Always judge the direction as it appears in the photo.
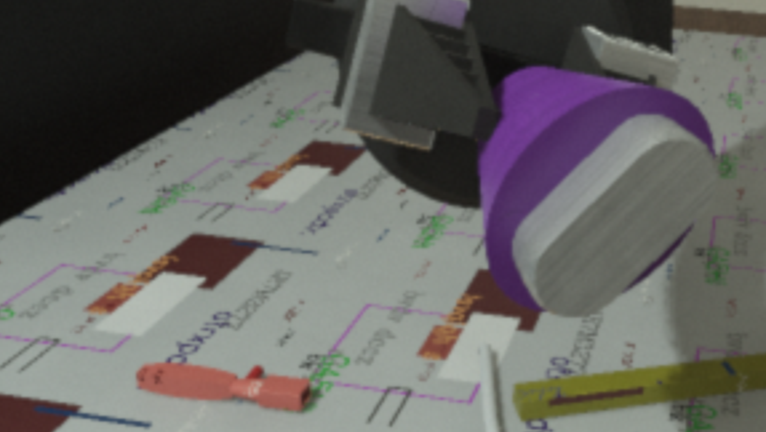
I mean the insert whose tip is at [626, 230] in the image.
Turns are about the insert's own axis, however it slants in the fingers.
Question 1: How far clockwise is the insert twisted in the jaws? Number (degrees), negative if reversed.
30
